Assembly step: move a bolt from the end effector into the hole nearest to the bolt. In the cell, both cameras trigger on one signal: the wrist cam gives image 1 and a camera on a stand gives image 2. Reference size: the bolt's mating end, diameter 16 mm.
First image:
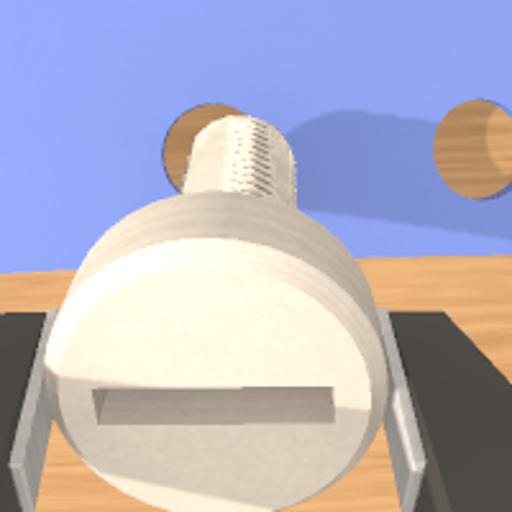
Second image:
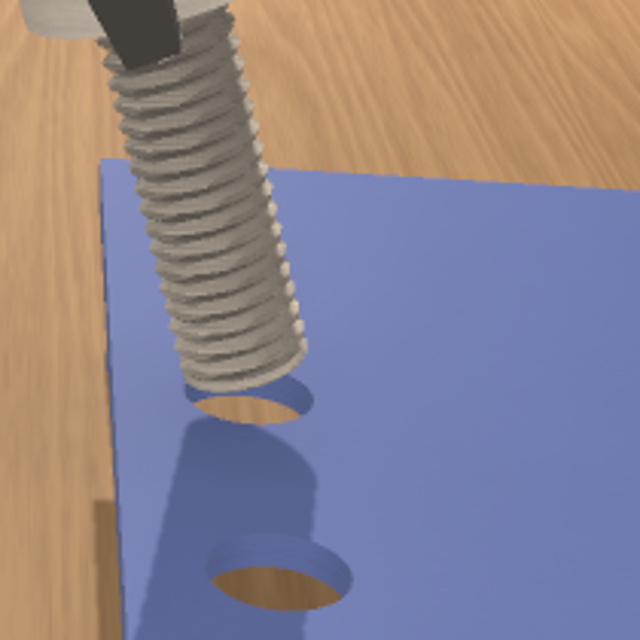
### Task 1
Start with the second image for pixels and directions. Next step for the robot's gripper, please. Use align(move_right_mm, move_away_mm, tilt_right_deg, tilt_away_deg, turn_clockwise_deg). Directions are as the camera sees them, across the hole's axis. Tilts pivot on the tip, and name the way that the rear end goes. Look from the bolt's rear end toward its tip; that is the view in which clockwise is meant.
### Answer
align(0.8, 4.4, 18, -1, 0)
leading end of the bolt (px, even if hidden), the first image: (241, 164)
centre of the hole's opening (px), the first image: (213, 155)
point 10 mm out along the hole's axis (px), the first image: (211, 157)
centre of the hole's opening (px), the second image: (248, 394)
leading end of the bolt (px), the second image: (245, 364)
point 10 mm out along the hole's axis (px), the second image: (257, 320)
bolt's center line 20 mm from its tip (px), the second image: (209, 212)
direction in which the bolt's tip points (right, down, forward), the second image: [0.25, 0.85, 0.46]
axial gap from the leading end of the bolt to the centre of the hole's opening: 6.0 mm
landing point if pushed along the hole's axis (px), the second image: (240, 409)
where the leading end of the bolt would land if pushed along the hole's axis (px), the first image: (241, 162)

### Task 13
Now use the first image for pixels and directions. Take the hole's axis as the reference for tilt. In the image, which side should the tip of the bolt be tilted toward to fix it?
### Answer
Left

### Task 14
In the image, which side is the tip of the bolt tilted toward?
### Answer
Right

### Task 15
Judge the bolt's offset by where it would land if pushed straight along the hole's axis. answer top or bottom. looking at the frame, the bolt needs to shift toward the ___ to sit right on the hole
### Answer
top

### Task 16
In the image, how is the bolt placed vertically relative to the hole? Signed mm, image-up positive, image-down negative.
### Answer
-1.1 mm
